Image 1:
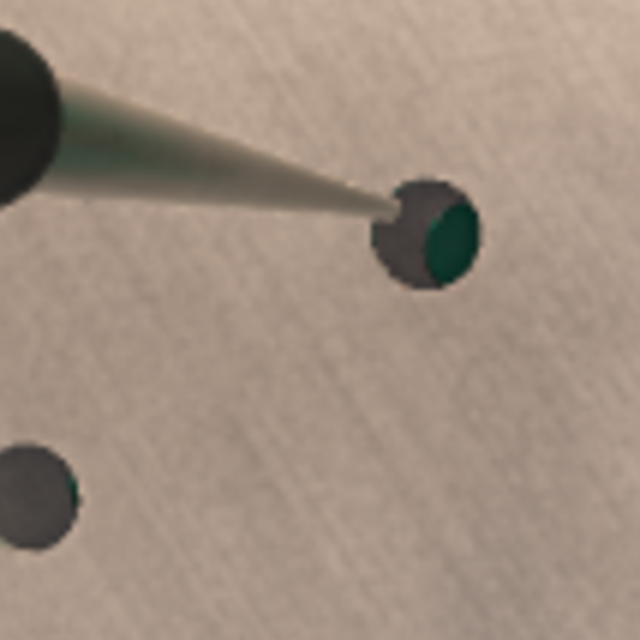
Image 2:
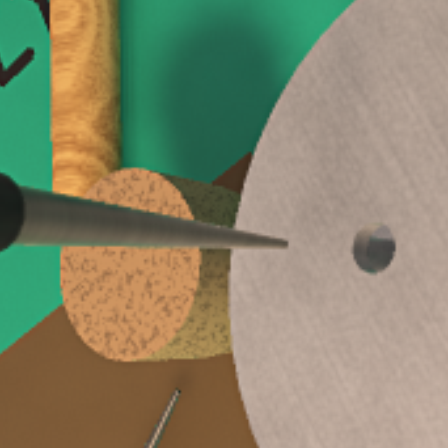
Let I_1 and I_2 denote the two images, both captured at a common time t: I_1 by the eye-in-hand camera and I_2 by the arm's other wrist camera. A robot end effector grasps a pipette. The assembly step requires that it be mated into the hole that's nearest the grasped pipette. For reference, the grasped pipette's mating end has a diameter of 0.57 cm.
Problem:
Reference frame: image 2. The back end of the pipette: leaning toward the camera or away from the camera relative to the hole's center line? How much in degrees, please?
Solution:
Toward, 10.9°
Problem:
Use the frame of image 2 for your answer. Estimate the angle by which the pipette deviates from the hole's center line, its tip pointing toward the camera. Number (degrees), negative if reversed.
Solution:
-10.9
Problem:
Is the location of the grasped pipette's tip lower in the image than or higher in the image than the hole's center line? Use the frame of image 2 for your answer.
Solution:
Lower
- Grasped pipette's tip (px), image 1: (390, 209)
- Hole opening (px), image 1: (426, 234)
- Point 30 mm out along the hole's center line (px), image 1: (366, 214)
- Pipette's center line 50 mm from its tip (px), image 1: (27, 130)
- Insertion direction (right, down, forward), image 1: [0.13, 0.01, 0.99]
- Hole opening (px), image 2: (373, 248)
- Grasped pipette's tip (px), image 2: (284, 244)
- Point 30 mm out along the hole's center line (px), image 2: (213, 229)
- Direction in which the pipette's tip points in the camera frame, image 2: [0.55, 0.02, 0.84]
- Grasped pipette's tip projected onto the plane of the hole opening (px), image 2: (374, 253)
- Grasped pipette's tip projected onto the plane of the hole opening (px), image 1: (424, 221)
